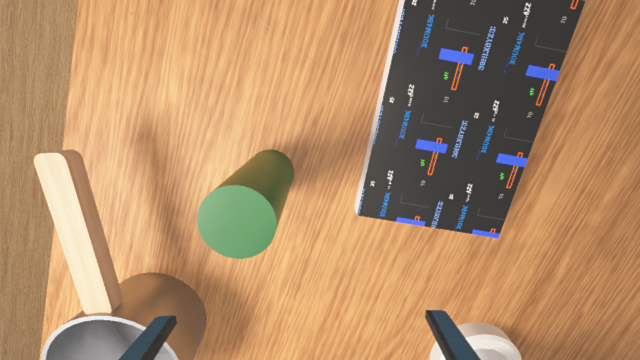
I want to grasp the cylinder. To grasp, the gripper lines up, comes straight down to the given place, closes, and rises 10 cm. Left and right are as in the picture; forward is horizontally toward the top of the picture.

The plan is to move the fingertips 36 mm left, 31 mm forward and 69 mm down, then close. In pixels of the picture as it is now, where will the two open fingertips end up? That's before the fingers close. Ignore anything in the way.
[164, 198] and [334, 195]

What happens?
It's held firmly, and lifts cleanly.

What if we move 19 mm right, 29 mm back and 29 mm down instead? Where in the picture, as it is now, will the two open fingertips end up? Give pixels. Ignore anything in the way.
[242, 323] and [435, 319]

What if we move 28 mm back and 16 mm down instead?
[198, 342] and [408, 338]

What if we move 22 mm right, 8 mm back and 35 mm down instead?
[248, 285] and [441, 281]

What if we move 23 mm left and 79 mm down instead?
[196, 236] and [351, 233]
